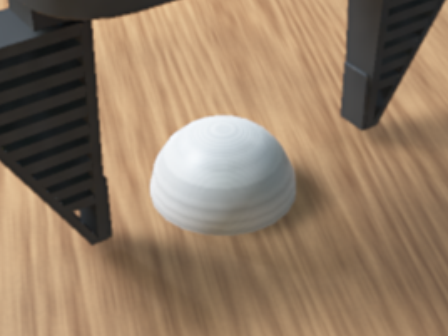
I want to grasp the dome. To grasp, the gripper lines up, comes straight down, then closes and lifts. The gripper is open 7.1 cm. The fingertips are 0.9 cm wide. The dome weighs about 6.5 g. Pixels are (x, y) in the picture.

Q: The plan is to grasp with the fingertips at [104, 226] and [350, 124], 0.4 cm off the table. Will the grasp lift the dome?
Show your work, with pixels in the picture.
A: Way in: clear.
The fingers overlap it by 1.3 cm from their tips.
Width at the pads: 3.2 cm
Once gripped, the pads press on it about 15° from head-on.
Weight: about 6.5 g
Center of mass: [223, 166], 0.1 cm horizontally from the middle of where it's gripped
The pads can hold that.
Answer: Yes
